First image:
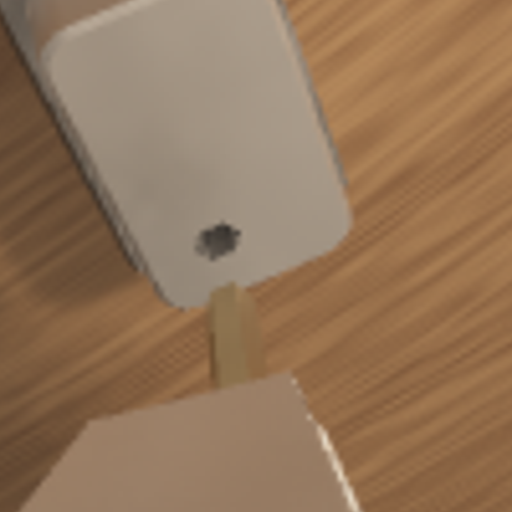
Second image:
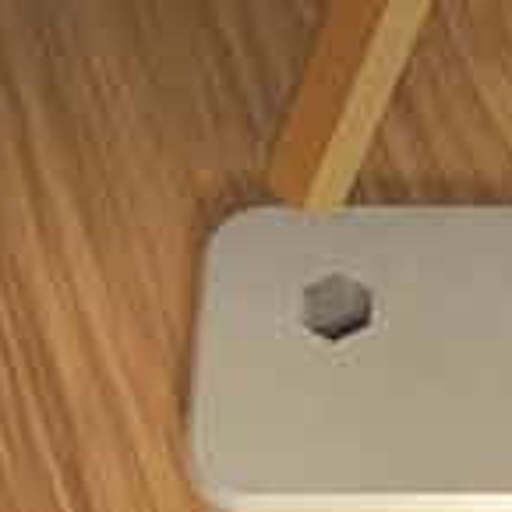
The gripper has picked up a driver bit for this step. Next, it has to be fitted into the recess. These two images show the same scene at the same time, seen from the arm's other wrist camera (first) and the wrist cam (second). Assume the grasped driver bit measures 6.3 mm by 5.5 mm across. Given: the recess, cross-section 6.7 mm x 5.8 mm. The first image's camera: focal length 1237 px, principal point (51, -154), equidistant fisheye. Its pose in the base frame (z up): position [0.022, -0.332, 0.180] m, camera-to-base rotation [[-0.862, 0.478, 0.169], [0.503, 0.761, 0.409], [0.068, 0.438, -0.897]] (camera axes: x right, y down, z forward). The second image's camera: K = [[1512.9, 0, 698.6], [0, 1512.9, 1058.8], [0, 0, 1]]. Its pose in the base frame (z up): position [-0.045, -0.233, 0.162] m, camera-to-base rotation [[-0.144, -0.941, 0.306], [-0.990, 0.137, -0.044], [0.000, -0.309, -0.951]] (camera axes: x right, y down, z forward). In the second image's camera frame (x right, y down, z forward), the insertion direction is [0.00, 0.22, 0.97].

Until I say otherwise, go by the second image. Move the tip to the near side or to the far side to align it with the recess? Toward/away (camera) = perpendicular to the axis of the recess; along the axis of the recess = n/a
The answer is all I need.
near side
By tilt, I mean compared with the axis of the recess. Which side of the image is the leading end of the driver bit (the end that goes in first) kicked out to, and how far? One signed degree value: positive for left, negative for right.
29°
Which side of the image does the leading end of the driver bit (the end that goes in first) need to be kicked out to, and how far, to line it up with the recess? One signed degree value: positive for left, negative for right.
-29°
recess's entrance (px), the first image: (217, 242)
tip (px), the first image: (229, 304)
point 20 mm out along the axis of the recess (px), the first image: (258, 349)
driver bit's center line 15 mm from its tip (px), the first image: (235, 344)
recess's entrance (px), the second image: (336, 306)
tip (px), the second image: (302, 183)
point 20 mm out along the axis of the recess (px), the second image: (268, 100)
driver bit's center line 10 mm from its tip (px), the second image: (343, 79)
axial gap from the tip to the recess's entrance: 11.3 mm
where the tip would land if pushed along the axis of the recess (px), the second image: (337, 292)
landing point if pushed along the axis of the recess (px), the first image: (207, 245)
